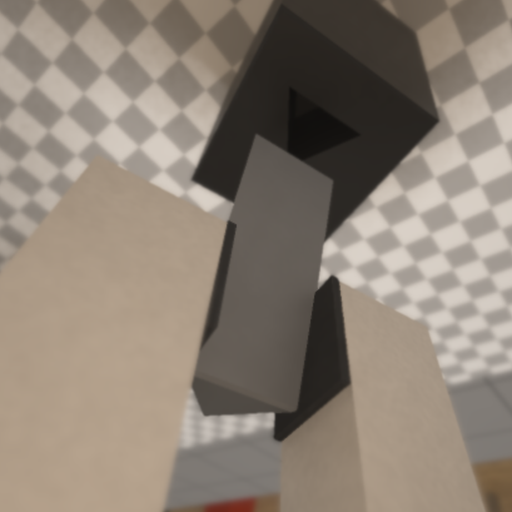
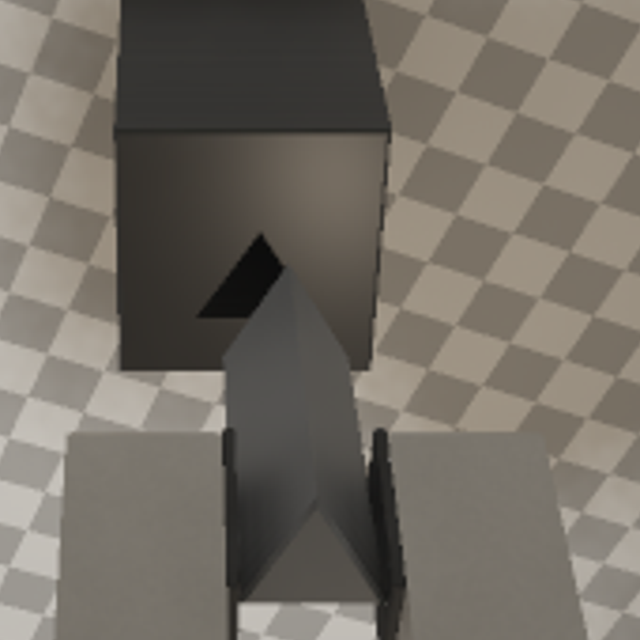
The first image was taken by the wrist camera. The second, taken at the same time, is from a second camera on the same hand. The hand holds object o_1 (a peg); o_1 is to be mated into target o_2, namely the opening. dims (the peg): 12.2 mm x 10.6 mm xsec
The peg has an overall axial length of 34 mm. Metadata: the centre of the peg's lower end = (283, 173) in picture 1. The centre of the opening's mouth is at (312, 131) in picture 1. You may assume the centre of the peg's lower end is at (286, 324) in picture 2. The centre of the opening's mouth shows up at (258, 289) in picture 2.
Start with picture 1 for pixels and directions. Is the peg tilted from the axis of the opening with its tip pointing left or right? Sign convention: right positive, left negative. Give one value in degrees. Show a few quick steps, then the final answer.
Tip at (283, 173)
30 mm back along its center line: (237, 362)
If it were straight, that would be at (251, 348)
The difference has a component of 13.4 px left
At about 10.08 px/mm, that's 13.4 / 10.08 = 1.3 mm
Its tail end leans asin(1.3 / 30) = 2° that way, so its tip points right
So: 2

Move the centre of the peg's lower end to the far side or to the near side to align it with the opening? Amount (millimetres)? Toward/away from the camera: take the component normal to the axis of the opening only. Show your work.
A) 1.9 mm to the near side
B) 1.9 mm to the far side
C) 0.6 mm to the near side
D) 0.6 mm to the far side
Picture 1: tip at (283, 173), opening at (312, 131)
Picture 2: tip at (286, 324), opening at (258, 289)
Let g be the gap along the axis, d the offset away from picture 1's camera, and s the offset to the right in picture 1
s ≈ -3.3 mm
In picture 1 it looks 5.8 mm out along the axis: 0.47 g + 0.88 d + 0.04 s = 5.8
In picture 2 it looks 3.5 mm out along the axis: 0.63 g - 0.73 d + 0.26 s = 3.5
Solving: g = 9.1 mm, d = 1.9 mm
So: A

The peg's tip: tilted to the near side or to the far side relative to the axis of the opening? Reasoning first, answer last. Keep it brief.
If it were straight, the peg would be seen about 33° from end-on
It's seen about 39° from end-on
Its tail end leans 39 - 33 = 6° to the far side, so its tip points to the near side
So: Near side

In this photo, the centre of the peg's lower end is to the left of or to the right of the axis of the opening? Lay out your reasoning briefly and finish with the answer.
Tip at (283, 173), opening at (312, 131)
Gap along the axis ≈ 9.1 mm
Pushed straight in, it lands at (289, 139)
Its miss has a component of 21.5 px left
Scale that way ≈ 6.56 px/mm
Offset = 21.5 / 6.56 = 3.3 mm
So: Left
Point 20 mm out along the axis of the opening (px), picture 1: (302, 214)
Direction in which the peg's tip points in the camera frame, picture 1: [0.16, -0.82, 0.55]
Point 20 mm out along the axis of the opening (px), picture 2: (268, 427)
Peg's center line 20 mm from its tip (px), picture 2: (300, 455)
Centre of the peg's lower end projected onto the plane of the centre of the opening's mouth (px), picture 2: (280, 265)

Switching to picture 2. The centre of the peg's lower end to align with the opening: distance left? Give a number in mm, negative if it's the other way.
2.5

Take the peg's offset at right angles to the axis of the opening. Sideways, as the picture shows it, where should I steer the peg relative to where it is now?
Further left
